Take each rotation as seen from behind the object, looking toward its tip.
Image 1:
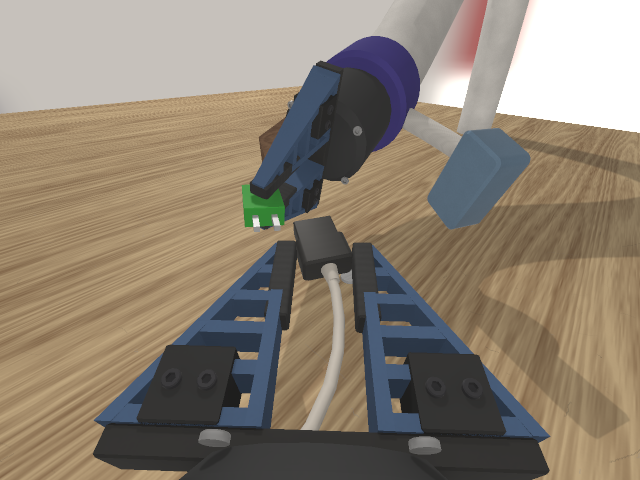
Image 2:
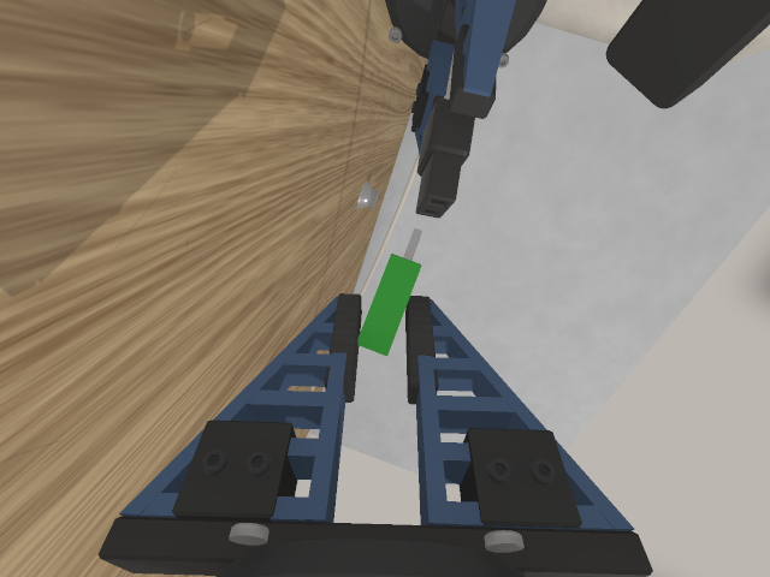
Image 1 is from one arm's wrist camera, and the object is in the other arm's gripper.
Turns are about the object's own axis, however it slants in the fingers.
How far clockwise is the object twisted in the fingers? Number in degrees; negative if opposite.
-0.8

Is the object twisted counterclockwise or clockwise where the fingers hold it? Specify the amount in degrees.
counterclockwise, 0.8°
